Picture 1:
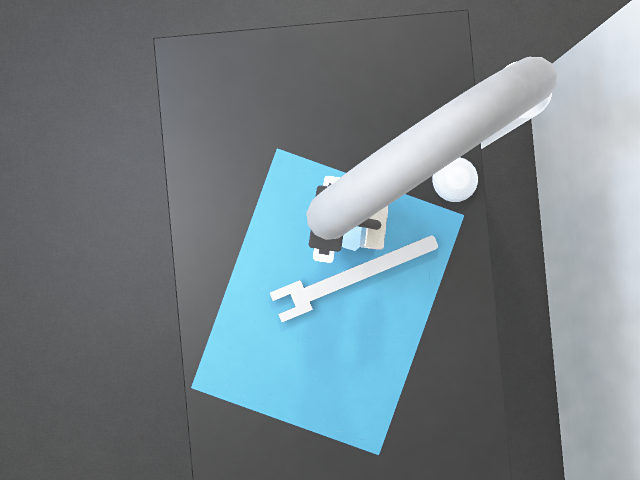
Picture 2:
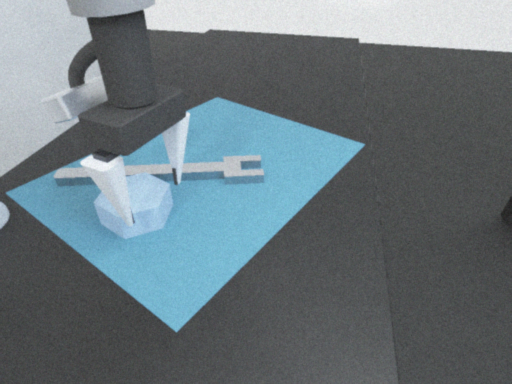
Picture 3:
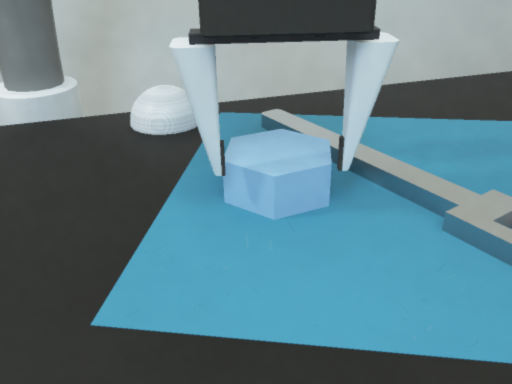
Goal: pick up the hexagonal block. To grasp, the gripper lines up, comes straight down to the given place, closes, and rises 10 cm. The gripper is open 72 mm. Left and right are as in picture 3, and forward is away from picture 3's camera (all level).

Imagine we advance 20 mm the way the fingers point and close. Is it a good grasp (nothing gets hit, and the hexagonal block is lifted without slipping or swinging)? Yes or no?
No
